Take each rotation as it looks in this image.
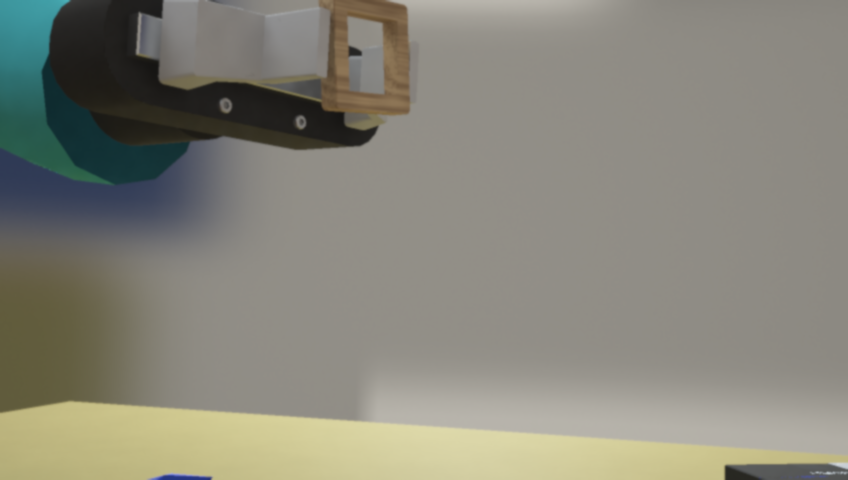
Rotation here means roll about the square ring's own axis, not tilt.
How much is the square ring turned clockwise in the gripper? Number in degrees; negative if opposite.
-7
